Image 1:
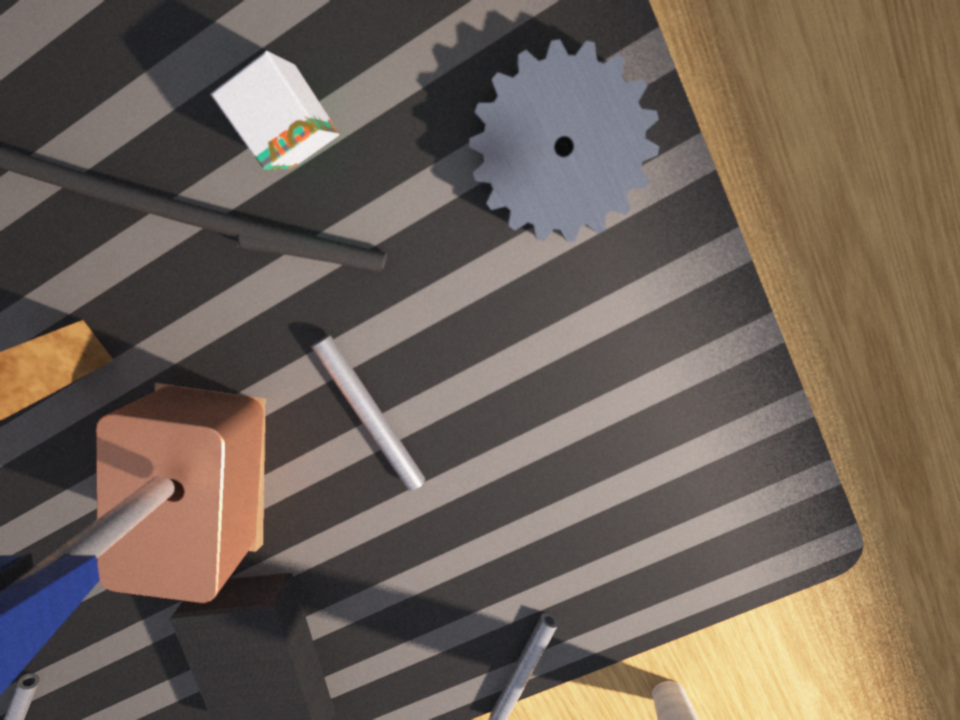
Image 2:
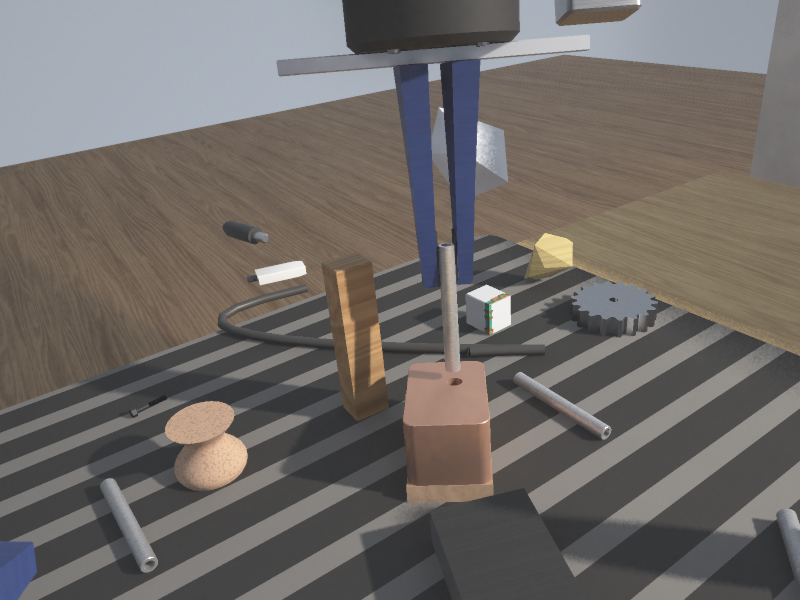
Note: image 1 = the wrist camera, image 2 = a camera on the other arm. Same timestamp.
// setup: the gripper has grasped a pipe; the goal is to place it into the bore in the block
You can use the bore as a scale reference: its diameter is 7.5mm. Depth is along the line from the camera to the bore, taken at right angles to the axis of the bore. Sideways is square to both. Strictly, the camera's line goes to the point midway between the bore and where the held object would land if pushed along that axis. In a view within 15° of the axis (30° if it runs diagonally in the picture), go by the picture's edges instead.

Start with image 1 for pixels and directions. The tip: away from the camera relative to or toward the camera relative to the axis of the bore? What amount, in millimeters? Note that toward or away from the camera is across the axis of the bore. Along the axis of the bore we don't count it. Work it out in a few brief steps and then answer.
Image 1: tip at [161, 486], bore at [172, 490]
Image 2: tip at [452, 368], bore at [454, 381]
Let g be the gap along the axis, d the offset away from image 1's camera, and s the offset downward in image 1
s ≈ -2.8 mm
In image 1 it looks 1.2 mm out along the axis: 0.62 g + 0.79 d + 0.01 s = 1.2
In image 2 it looks 6.0 mm out along the axis: 0.88 g - 0.34 d - 0.33 s = 6.0
Solving: g = 4.9 mm, d = -2.3 mm
So: 2.3 mm toward
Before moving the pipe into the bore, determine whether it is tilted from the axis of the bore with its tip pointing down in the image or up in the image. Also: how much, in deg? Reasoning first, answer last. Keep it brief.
Tip at [161, 486]
30 mm back along its center line: [89, 544]
If it were straight, that would be at [89, 544]
The difference has a component of 0.0 px down in the image
At about 4.36 px/mm, that's 0.0 / 4.36 = 0.0 mm
Its rear end leans asin(0.0 / 30) = 0° that way
So: 0 degrees
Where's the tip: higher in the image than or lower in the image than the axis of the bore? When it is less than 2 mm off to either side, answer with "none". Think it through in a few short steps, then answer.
Tip at [161, 486], bore at [172, 490]
Gap along the axis ≈ 4.9 mm
Pushed straight in, it lands at [170, 479]
Its miss has a component of 9.4 px up in the image
Scale that way ≈ 3.43 px/mm
Offset = 9.4 / 3.43 = 2.7 mm
So: Higher
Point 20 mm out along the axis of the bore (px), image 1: [130, 525]
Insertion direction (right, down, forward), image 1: [0.00, -0.23, 0.97]
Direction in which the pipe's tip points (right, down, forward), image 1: [0.00, -0.23, 0.97]
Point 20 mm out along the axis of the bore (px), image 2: [452, 342]
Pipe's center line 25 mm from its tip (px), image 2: [450, 320]
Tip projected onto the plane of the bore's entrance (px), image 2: [453, 378]
